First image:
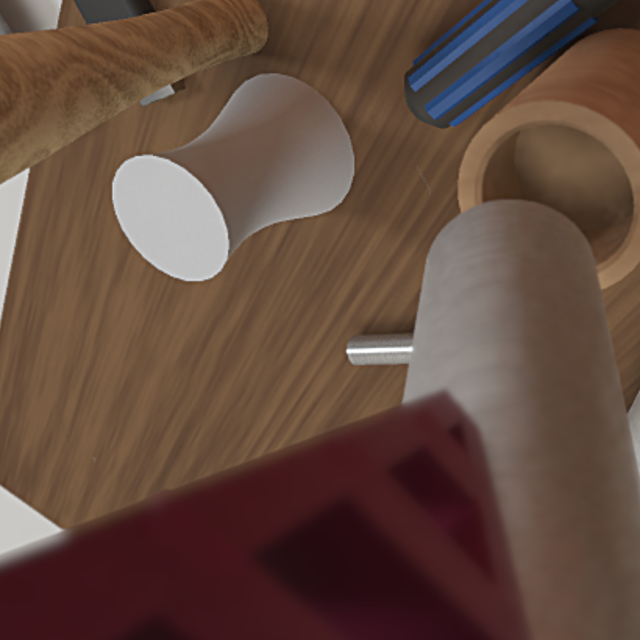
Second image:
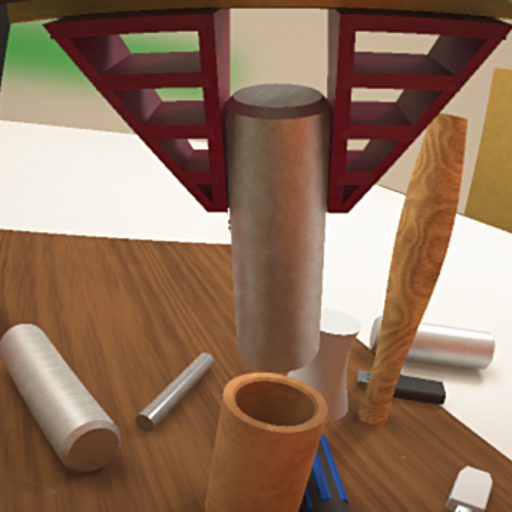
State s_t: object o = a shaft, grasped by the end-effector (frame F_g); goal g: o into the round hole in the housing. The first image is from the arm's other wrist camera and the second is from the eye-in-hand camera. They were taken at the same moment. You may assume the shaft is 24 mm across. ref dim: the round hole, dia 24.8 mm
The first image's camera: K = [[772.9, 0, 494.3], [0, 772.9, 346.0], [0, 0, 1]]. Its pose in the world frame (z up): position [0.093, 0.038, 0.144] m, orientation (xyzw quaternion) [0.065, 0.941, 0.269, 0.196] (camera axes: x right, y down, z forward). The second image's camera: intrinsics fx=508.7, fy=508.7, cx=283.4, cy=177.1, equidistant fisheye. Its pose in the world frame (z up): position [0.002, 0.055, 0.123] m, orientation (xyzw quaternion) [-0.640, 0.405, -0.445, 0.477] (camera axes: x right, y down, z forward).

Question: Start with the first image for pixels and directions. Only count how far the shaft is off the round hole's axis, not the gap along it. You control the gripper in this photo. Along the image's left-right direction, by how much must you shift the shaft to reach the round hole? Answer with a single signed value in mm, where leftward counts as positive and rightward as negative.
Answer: -2 mm

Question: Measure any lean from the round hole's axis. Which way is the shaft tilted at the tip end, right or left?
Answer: Left

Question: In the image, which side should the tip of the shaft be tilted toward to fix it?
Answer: Right

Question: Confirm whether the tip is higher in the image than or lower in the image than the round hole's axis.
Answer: Lower

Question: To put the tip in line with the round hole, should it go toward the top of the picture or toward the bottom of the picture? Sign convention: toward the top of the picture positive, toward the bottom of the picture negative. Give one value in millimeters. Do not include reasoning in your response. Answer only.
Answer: 4

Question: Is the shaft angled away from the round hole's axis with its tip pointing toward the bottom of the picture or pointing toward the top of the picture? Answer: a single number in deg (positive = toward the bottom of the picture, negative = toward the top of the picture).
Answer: -0.5
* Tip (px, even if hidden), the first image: [510, 271]
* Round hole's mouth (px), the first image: [553, 204]
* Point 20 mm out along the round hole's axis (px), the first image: [513, 262]
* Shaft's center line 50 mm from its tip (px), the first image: [515, 547]
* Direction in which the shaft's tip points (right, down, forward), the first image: [0.01, -0.57, 0.82]
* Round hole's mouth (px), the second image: [275, 400]
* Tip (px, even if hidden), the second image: [278, 348]
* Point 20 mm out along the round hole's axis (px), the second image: [288, 344]
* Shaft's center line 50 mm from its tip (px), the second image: [277, 198]
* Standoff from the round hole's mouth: 17 mm
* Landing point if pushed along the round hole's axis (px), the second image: [268, 393]
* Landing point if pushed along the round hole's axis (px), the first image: [543, 224]

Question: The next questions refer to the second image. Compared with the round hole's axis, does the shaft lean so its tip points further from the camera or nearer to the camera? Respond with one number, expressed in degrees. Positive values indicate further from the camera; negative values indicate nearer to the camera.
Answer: 17.3

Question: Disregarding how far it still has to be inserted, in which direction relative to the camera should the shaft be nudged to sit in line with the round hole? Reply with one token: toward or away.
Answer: toward

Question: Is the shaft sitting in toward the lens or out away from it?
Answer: out
